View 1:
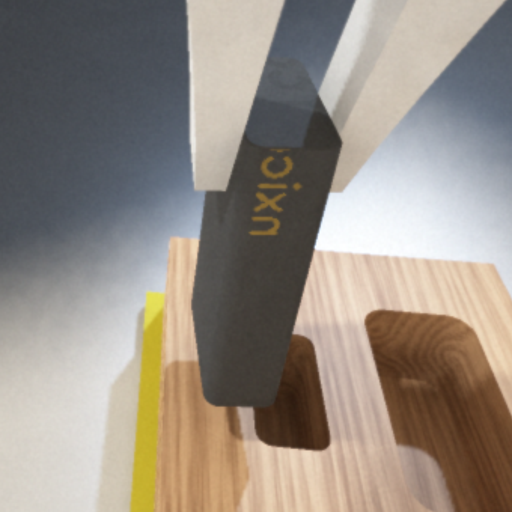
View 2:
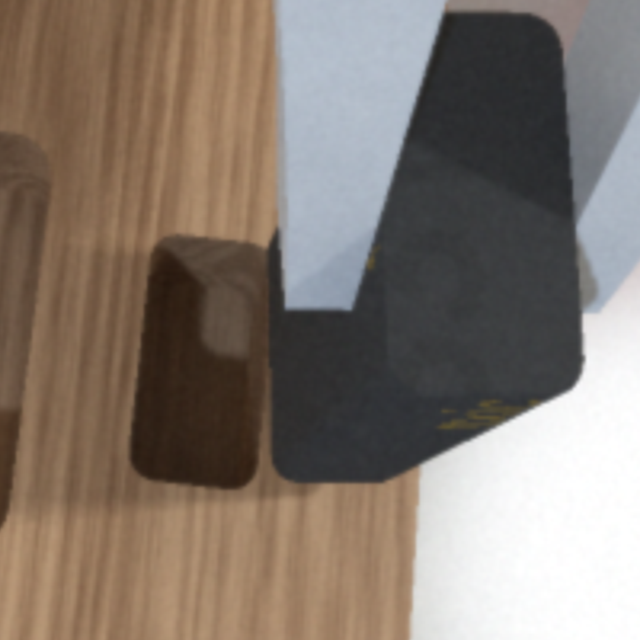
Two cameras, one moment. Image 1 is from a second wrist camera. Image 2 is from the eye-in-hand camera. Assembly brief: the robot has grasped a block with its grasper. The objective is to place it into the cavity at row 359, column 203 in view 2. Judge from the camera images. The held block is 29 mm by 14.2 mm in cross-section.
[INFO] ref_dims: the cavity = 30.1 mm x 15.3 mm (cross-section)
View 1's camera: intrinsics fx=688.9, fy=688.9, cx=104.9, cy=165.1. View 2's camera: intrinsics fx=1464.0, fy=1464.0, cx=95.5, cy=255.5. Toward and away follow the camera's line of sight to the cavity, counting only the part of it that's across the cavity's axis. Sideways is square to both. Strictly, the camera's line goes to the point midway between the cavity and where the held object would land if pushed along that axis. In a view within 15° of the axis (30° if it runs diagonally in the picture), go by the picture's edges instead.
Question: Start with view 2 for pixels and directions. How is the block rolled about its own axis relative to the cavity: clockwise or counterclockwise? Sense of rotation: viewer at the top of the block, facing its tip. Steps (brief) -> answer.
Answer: Across its tip, its midline runs from [268, 352] to [395, 354]
Matched to the cavity, that would run from [269, 345] to [395, 360]
So it's rolled about 6° counterclockwise
Final answer: counterclockwise

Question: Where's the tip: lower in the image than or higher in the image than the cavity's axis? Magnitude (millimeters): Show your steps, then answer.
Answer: Tip at [332, 353], cavity at [203, 359]
Gap along the axis ≈ 11.0 mm
Pushed straight in, it lands at [316, 370]
Its miss has a component of 10.7 px down in the image
Scale that way ≈ 8.27 px/mm
Offset = 10.7 / 8.27 = 1.3 mm
Final answer: 1.3 mm lower
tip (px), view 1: [230, 348]
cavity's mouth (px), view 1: [286, 386]
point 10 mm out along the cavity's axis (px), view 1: [294, 356]
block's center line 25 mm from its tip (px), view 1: [246, 261]
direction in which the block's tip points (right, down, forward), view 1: [-0.02, 0.81, 0.58]
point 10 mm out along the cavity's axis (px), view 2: [210, 343]
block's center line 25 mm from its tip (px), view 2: [377, 304]
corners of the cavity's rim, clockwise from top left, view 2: [152, 231], [277, 245], [256, 493], [125, 477]
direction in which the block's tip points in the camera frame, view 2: [-0.01, 0.25, 0.97]
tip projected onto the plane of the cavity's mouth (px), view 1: [224, 381]
